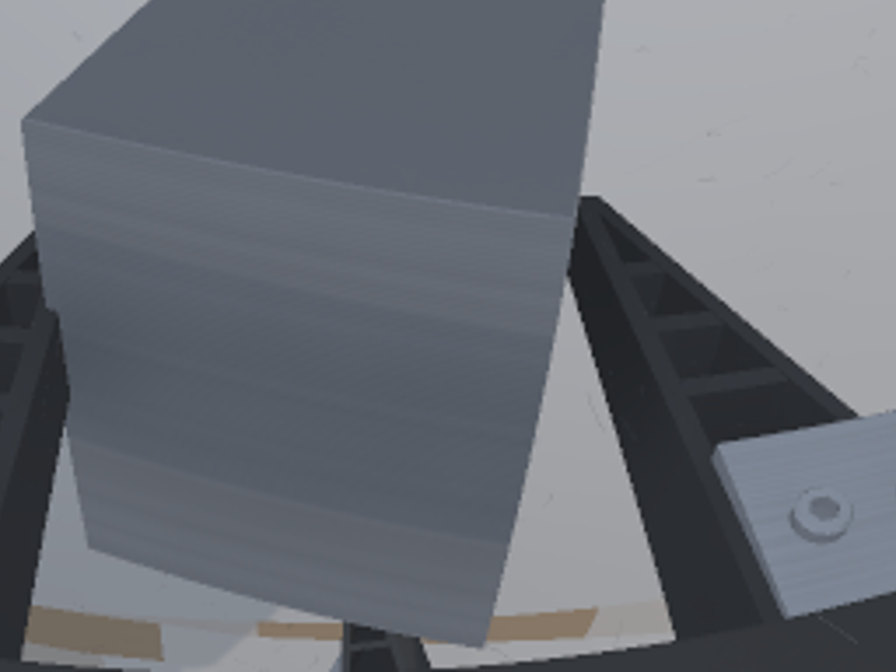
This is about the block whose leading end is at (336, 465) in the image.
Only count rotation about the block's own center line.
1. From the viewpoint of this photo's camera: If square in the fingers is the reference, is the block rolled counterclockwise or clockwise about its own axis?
Clockwise

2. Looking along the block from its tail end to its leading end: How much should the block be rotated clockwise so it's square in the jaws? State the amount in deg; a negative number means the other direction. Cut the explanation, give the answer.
-19
